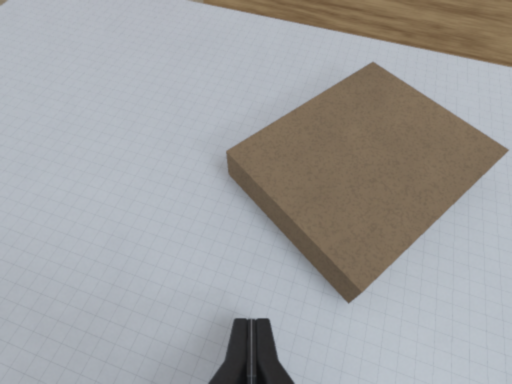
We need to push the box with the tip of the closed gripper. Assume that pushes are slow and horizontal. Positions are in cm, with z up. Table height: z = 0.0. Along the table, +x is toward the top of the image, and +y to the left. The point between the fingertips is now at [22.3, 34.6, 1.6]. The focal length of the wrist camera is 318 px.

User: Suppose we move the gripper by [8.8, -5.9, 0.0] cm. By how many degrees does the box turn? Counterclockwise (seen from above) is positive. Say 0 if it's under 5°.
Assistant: 0
